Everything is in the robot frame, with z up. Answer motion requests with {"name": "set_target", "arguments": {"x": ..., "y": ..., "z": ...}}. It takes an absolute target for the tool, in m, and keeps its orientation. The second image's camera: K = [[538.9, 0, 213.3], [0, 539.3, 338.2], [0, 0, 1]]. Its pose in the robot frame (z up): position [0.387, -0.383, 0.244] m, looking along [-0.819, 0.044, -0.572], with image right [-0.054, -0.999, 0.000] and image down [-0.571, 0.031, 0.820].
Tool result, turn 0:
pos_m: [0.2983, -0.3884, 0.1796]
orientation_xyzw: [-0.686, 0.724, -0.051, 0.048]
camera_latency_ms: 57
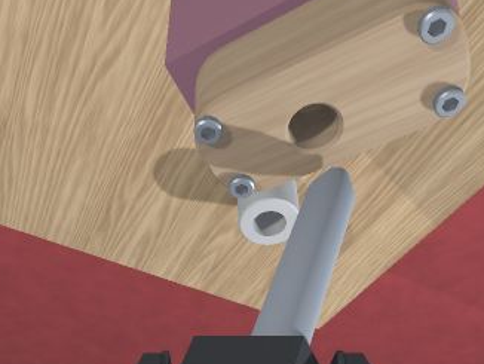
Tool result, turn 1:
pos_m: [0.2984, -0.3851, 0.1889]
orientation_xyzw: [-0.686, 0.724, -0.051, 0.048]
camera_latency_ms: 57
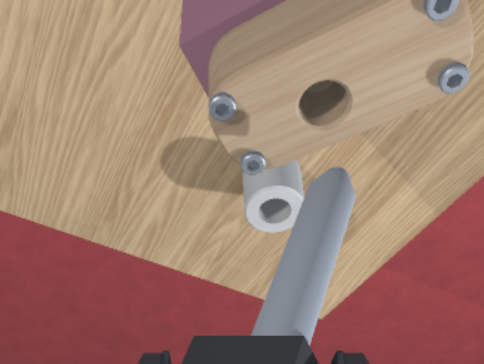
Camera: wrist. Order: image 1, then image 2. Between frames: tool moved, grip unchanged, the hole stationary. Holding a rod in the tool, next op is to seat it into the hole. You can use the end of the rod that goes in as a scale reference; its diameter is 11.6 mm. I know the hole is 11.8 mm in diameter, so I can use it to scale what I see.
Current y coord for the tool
-0.3851
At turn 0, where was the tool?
[0.2983, -0.3884, 0.1796]
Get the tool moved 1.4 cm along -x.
{"name": "set_target", "arguments": {"x": 0.2844, "y": -0.3851, "z": 0.1889}}
